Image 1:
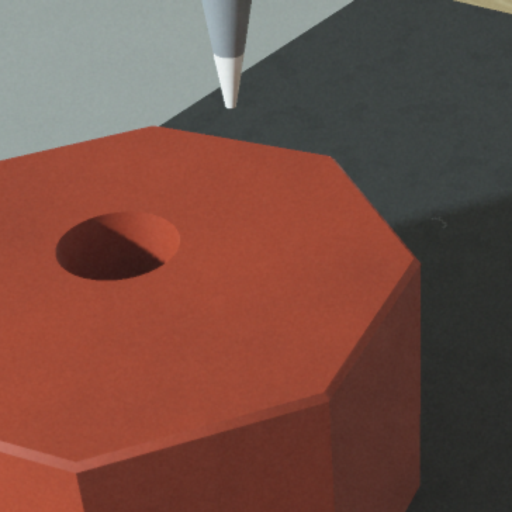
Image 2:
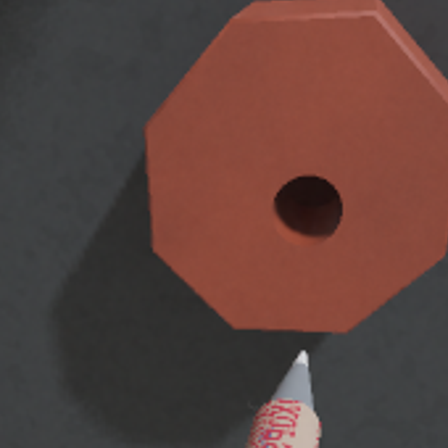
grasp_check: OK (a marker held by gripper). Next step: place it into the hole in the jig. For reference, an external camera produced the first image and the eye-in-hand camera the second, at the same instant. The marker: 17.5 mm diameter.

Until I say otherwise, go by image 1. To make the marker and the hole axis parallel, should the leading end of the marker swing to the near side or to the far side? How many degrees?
far side, 1 deg
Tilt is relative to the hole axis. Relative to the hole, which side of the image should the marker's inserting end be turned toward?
Right
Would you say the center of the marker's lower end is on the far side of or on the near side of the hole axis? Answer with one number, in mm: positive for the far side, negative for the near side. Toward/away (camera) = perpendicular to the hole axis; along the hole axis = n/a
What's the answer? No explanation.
36.1
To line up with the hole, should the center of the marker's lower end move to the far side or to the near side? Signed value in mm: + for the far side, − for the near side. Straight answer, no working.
-36.1
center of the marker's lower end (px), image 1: (231, 106)
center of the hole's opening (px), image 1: (117, 245)
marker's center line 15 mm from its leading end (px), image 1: (227, 22)
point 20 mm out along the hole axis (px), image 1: (98, 126)
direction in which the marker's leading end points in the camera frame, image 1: [0.02, 0.78, 0.63]
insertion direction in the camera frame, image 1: [0.06, 0.76, 0.64]
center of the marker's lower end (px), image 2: (303, 353)
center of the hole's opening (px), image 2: (306, 211)
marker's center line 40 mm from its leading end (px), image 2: (286, 428)
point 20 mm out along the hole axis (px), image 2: (301, 236)
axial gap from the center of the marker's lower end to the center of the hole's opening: 2.3 mm
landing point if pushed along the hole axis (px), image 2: (303, 350)
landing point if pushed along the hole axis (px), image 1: (232, 118)
